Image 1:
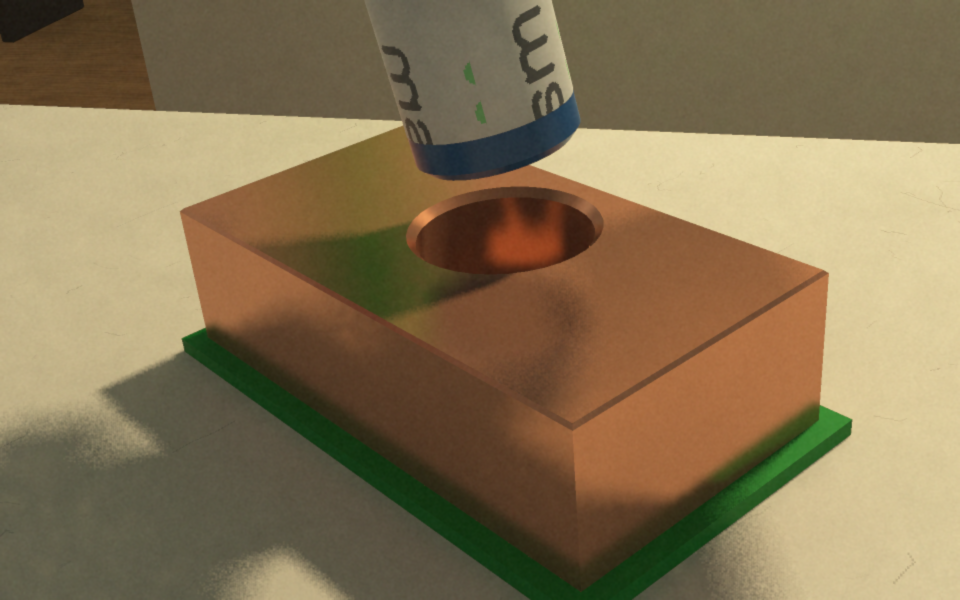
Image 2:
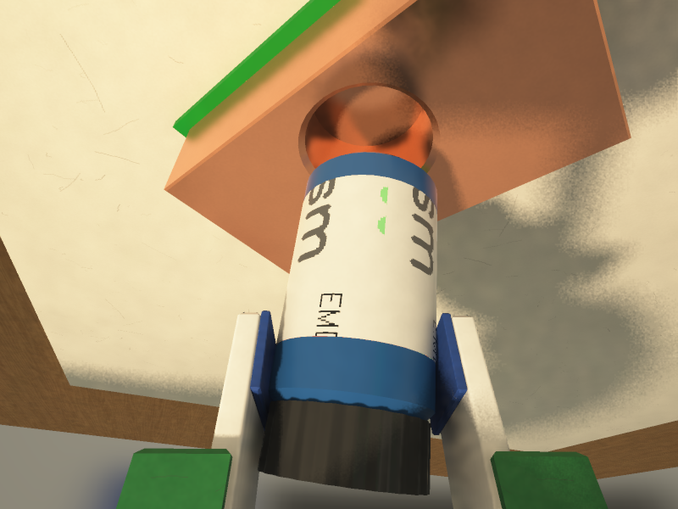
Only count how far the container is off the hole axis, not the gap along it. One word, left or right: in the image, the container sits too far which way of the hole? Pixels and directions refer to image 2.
right

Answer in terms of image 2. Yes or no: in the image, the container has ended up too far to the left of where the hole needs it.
No

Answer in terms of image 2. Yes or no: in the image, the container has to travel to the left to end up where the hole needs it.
Yes

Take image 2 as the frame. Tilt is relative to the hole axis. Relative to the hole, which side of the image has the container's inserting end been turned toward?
Right

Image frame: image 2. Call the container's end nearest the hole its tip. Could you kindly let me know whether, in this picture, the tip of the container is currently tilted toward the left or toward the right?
The tip is tilted toward the right.

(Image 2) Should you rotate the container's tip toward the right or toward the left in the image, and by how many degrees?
Toward the left, 5°

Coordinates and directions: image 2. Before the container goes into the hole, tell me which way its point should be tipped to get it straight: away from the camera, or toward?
Away

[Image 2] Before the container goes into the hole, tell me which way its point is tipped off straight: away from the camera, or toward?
Toward

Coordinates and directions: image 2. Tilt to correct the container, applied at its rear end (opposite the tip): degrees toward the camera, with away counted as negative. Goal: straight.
10°
